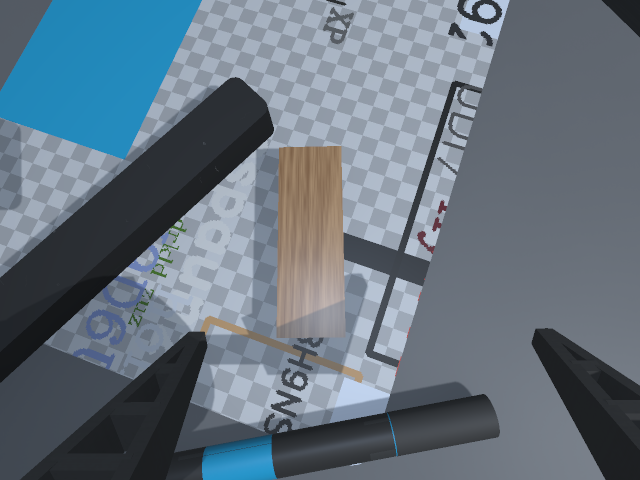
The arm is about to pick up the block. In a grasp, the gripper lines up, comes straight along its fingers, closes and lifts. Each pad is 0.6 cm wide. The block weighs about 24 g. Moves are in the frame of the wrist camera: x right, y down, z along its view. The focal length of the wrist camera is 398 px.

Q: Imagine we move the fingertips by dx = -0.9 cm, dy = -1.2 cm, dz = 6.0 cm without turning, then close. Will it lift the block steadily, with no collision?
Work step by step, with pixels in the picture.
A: Open fingertips: (225, 278) and (439, 275)
Their height above the table: 0.9 cm
Way in: clear.
The fingers overlap it by 1.4 cm from their tips.
Width at the pads: 2.9 cm
Once gripped, the pads press on it about 5° from head-on.
Weight: about 24 g
Center of mass: (311, 241)
The pads can hold that.
Answer: Yes.

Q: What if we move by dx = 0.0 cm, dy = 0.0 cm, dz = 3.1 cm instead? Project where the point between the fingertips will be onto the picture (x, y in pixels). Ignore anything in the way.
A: (358, 316)

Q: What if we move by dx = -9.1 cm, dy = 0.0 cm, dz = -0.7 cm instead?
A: (32, 343)

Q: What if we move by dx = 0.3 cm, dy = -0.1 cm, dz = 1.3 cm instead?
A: (370, 325)

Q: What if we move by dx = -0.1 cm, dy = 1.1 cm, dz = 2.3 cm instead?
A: (357, 353)
